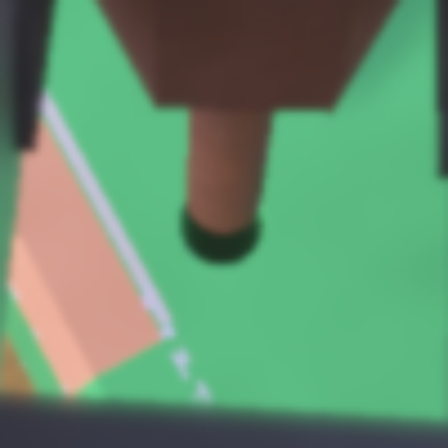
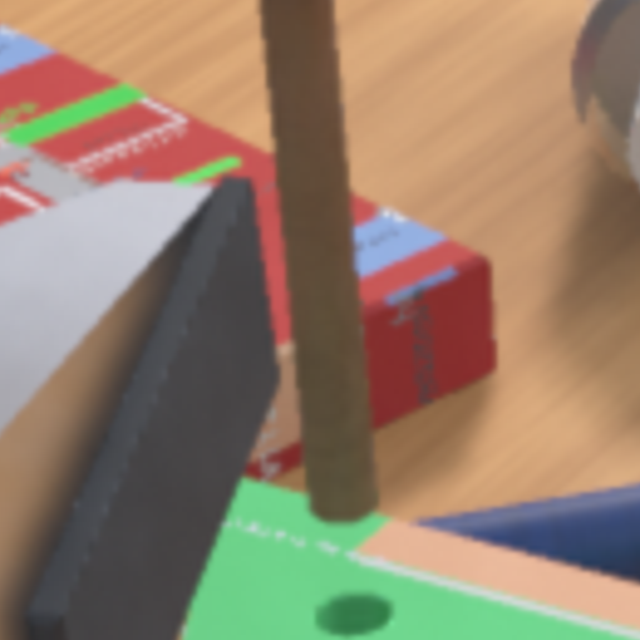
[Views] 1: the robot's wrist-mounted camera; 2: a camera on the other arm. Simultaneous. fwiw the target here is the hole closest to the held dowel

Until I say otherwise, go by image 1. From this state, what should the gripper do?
It's lined up and straight, so guide it straight in.
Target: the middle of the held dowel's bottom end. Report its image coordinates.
(223, 195)
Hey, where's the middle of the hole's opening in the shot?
(222, 223)
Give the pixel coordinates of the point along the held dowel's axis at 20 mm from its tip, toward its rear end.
(232, 103)
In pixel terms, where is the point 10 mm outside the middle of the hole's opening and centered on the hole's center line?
(225, 184)
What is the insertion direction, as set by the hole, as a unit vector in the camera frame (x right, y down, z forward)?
[-0.02, 0.38, 0.92]
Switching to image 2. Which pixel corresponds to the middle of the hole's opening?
(353, 614)
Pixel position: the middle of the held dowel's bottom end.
(344, 509)
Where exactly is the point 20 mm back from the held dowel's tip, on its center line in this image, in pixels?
(318, 235)
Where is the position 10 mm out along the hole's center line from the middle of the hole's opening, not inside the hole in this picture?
(342, 482)
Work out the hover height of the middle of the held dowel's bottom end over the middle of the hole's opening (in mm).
7.9
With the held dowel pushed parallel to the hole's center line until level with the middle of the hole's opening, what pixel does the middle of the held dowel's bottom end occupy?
(353, 613)
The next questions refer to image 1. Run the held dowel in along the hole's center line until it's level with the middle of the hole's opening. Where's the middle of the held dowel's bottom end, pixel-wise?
(221, 226)
